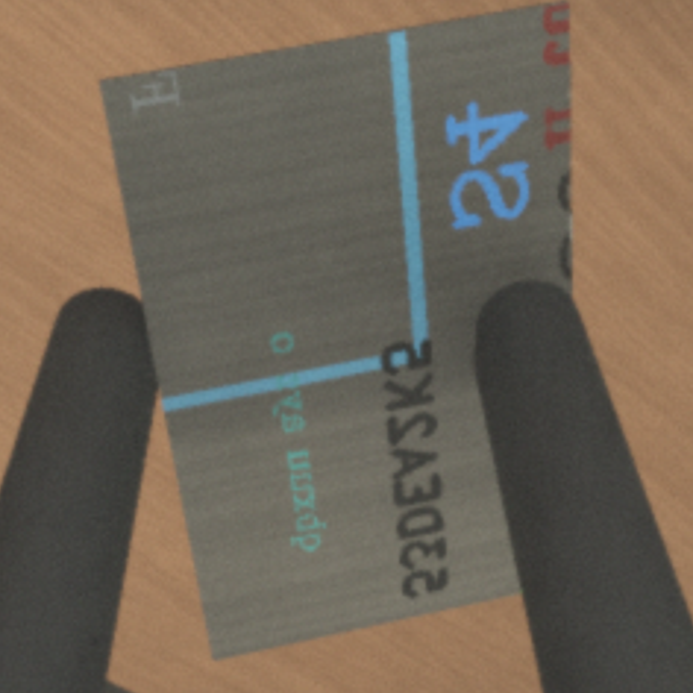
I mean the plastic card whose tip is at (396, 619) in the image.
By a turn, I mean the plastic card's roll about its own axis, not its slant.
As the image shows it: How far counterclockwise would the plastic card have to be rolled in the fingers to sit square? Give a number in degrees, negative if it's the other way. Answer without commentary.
-11.1
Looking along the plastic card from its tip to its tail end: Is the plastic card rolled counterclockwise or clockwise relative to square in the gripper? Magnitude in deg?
Clockwise, 11.1°
